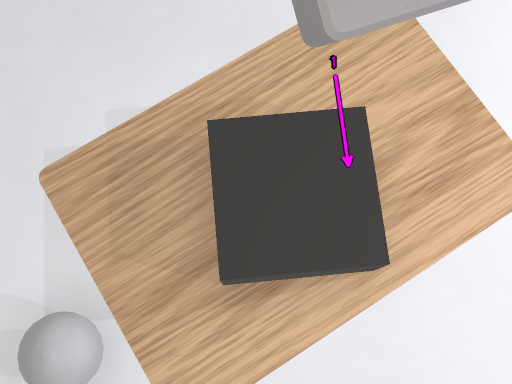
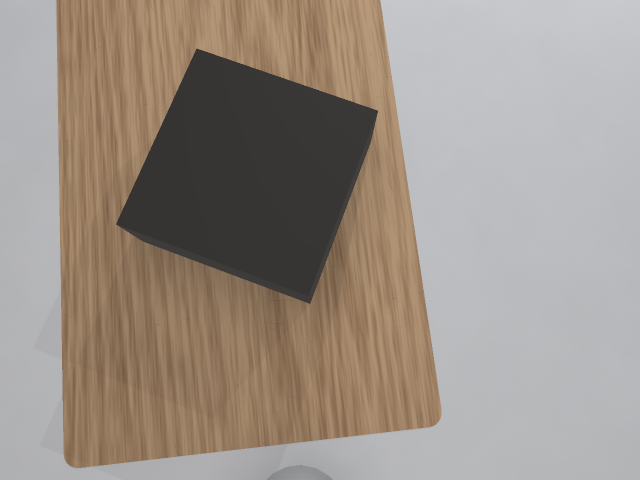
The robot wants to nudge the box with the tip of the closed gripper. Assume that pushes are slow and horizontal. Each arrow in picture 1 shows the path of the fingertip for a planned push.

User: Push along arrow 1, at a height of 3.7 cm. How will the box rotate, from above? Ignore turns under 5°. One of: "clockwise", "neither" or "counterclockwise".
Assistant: clockwise
